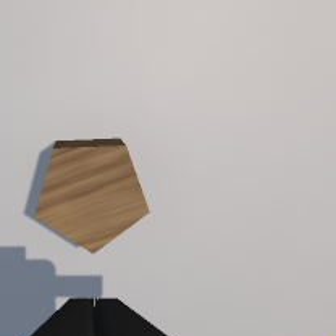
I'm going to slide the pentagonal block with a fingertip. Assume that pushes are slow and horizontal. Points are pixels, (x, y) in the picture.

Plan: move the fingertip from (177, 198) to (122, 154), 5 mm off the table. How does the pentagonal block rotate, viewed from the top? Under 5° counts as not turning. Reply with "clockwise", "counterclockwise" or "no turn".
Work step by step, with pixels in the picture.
In the picture, it goes mostly left.
The center of mass is at (90, 189). Projected to the push's height, it's at (89, 184).
The push's line passes above the center of mass.
Pushing left, above the center of mass, turns it counterclockwise.
Answer: counterclockwise
